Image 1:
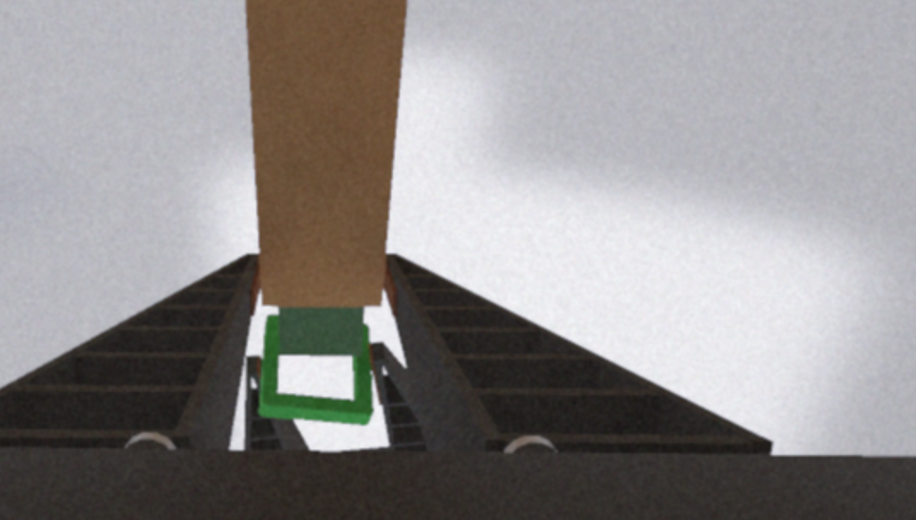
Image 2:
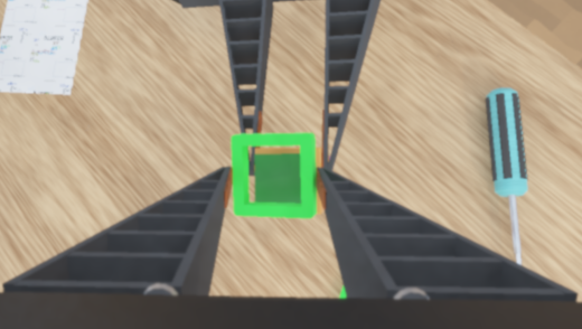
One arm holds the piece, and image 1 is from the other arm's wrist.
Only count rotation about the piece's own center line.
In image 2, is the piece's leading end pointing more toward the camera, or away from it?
Away

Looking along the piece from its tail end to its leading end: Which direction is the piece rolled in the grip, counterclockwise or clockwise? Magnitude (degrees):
Counterclockwise, 2°

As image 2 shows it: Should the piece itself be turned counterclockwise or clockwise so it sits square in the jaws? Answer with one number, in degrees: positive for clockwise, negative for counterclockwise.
2

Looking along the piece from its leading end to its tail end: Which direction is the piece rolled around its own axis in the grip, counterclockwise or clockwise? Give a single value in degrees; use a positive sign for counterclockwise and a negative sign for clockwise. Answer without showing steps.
-2
